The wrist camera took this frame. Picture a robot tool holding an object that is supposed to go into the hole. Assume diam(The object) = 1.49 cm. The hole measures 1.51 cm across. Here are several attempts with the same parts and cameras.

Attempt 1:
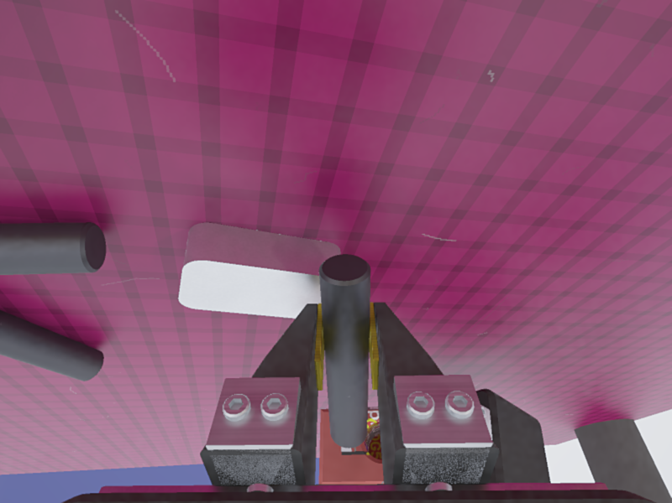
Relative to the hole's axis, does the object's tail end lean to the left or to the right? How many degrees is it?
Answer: Right, 6 degrees
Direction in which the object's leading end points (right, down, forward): [0.03, 0.83, 0.56]

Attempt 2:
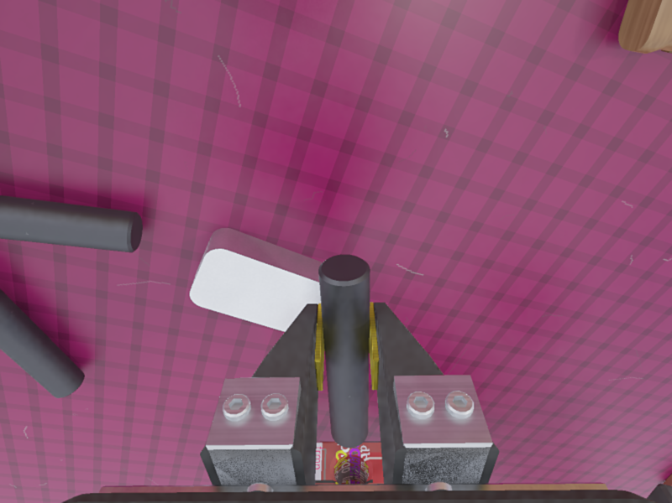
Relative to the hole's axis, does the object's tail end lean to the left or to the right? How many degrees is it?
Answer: 0 degrees
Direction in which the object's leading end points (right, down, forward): [0.04, 0.83, 0.56]

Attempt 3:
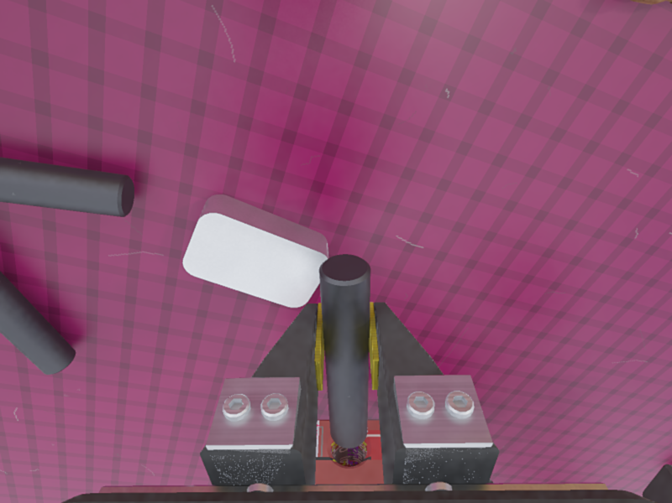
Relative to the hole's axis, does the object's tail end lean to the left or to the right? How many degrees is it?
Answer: 0 degrees
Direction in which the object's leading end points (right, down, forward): [0.03, 0.83, 0.56]

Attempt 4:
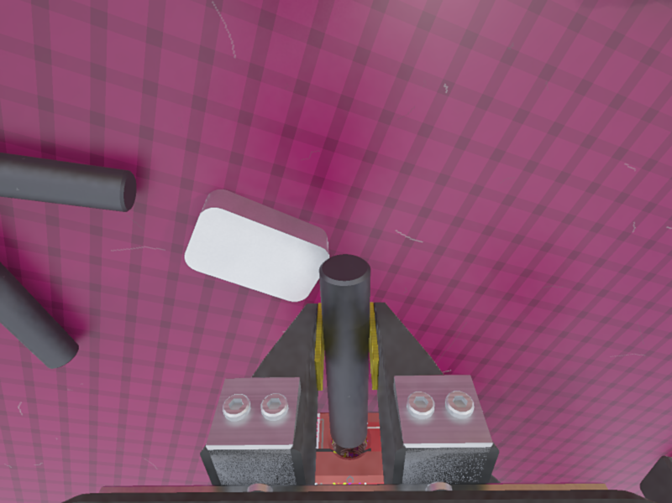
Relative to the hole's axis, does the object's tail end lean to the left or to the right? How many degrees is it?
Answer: 0 degrees
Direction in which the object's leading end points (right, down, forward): [0.03, 0.83, 0.56]

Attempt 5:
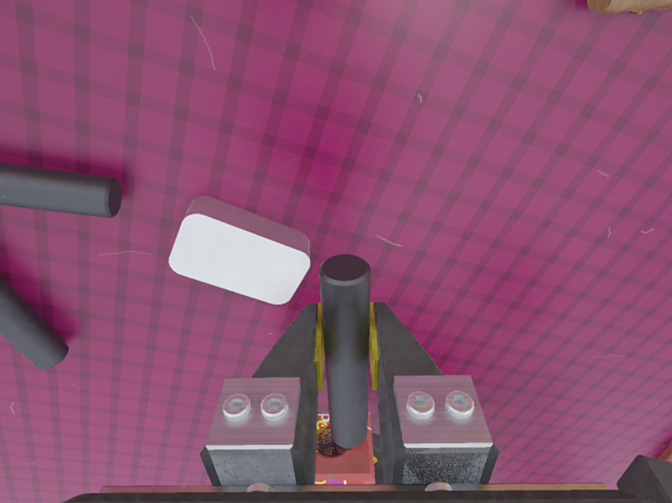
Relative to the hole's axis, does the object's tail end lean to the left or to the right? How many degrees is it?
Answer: 0 degrees
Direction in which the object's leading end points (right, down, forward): [0.03, 0.83, 0.56]

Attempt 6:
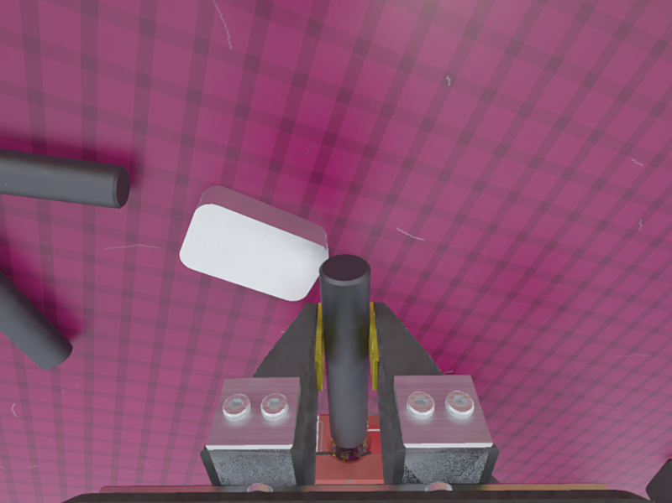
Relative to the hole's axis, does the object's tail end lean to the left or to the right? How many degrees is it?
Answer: 0 degrees
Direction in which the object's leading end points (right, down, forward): [0.03, 0.83, 0.56]

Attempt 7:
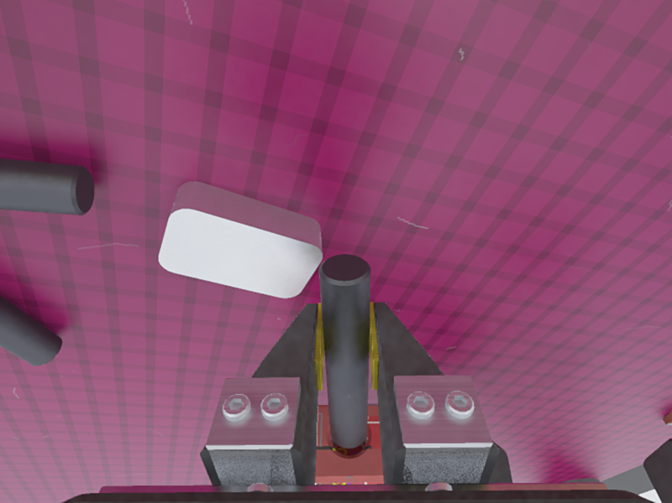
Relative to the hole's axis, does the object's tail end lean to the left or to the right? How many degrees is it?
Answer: Right, 2 degrees
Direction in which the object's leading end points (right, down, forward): [0.03, 0.83, 0.56]

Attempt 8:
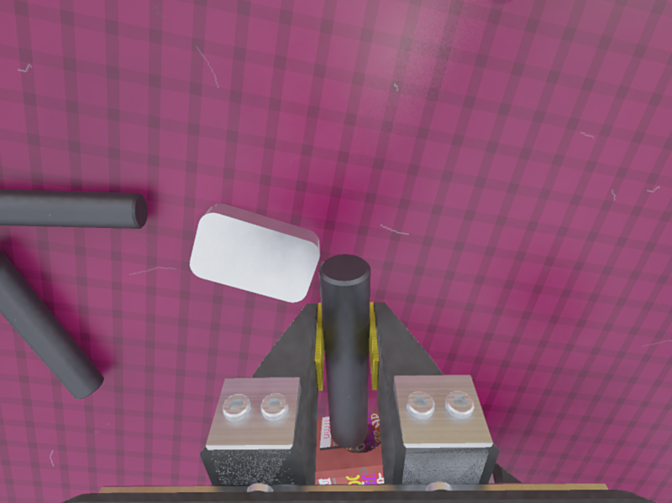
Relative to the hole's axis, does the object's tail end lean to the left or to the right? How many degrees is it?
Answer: Right, 7 degrees
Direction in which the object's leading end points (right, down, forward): [0.03, 0.83, 0.56]
